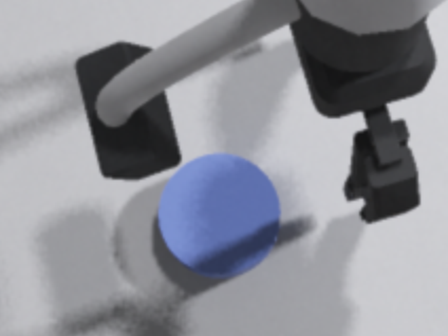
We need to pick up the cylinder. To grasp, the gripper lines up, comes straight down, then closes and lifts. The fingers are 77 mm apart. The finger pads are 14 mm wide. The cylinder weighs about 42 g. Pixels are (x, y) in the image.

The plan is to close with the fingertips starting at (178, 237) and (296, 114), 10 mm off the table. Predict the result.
A finger hits the cylinder on the way in.
